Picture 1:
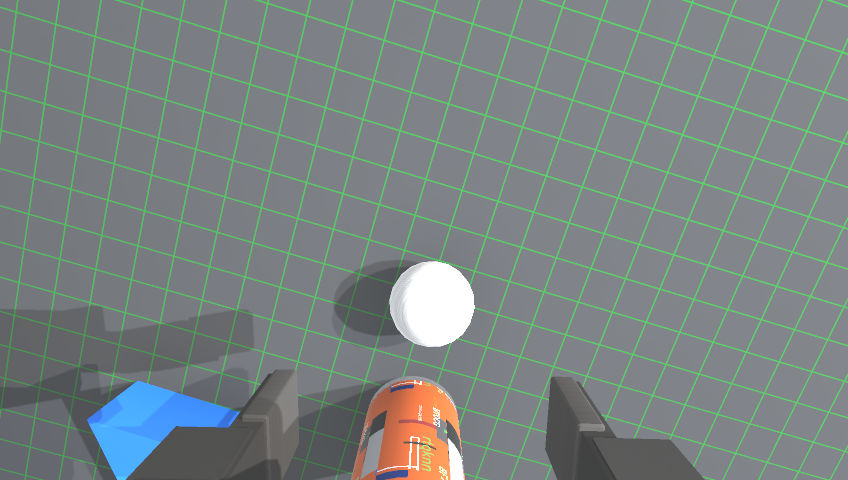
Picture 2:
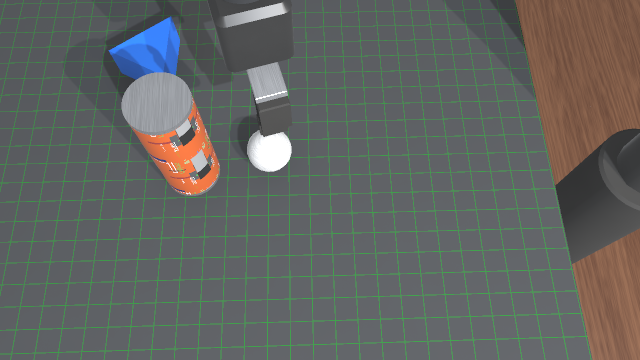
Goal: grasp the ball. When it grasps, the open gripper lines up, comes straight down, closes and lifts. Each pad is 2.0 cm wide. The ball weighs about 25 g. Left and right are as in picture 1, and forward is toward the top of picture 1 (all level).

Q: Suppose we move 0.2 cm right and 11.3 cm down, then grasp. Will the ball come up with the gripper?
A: Yes.

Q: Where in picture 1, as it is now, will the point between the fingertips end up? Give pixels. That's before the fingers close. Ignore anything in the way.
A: (430, 293)

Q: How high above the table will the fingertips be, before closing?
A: 1.3 cm

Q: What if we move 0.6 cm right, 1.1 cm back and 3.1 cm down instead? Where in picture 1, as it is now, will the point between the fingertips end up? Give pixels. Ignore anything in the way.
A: (442, 391)

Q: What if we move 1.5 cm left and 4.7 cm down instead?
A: (384, 343)

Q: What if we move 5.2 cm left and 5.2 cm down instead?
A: (293, 336)

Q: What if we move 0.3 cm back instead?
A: (422, 419)

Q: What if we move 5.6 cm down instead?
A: (424, 334)

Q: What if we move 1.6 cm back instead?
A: (422, 462)

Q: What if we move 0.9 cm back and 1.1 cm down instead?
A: (423, 418)
